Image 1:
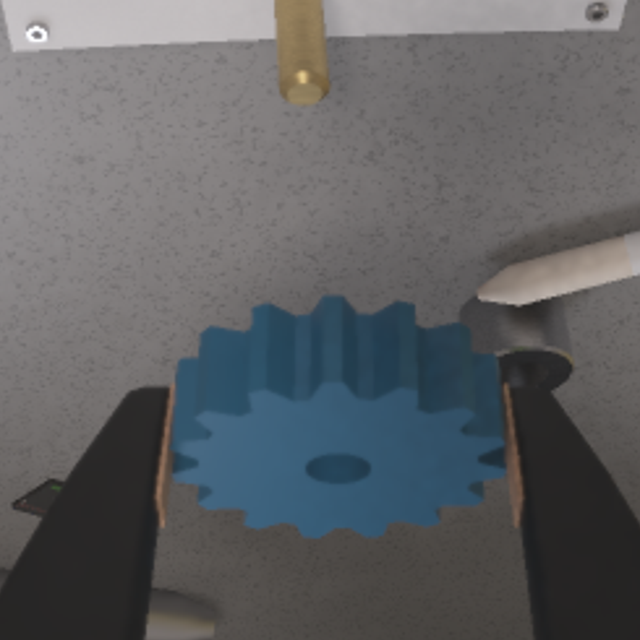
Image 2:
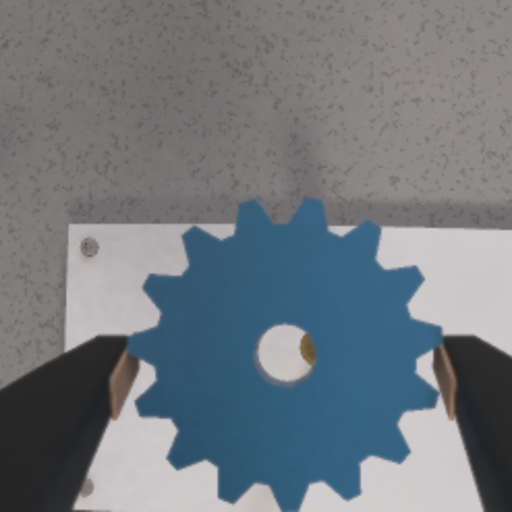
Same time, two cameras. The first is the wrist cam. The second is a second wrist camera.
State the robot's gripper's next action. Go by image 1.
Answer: Swing the grasped gear's tail end 4° to the right and 3° away from the viewer, pivoting on its leading end. Shift the grasped gear 1.5 mm to the left and 0.9 mm away from the viewer. Then push it straight on.
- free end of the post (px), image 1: (305, 94)
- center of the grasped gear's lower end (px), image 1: (338, 387)
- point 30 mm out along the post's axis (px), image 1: (317, 260)
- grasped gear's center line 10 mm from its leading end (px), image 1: (338, 456)
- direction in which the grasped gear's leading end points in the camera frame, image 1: [0.00, -0.79, 0.62]
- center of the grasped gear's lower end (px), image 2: (287, 352)
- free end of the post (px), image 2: (319, 347)
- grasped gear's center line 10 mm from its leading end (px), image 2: (285, 355)
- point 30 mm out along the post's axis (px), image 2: (307, 346)
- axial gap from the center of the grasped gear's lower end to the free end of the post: 50.3 mm
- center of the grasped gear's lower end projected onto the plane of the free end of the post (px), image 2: (312, 352)
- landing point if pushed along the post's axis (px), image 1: (314, 89)

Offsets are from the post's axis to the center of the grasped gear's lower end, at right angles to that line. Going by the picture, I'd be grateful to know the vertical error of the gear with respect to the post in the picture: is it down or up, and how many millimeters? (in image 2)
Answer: Down, 1.0 mm

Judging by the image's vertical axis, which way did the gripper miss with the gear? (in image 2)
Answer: Down
